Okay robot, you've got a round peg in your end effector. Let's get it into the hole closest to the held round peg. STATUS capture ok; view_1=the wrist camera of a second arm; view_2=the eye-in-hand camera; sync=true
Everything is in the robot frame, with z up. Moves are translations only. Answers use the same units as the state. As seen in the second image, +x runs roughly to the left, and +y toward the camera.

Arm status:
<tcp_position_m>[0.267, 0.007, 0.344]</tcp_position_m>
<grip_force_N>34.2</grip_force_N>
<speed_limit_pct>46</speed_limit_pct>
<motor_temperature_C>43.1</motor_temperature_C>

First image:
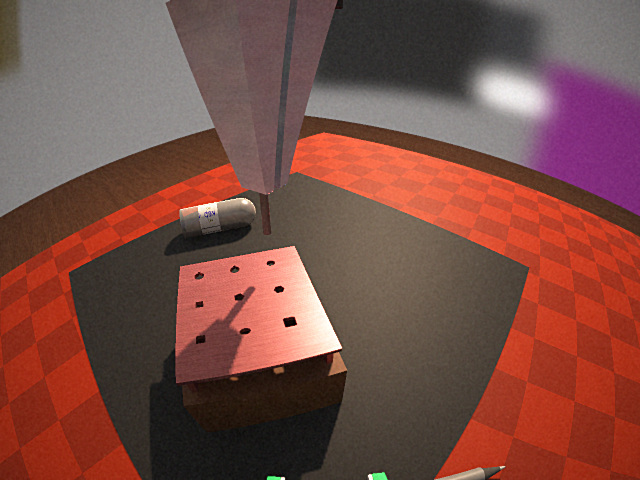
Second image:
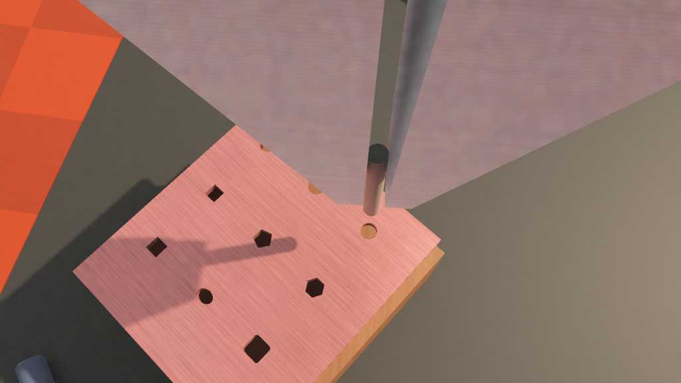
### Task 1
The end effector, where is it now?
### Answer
[0.267, 0.007, 0.344]

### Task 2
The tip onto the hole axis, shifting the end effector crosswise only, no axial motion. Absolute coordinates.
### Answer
[0.267, 0.007, 0.344]
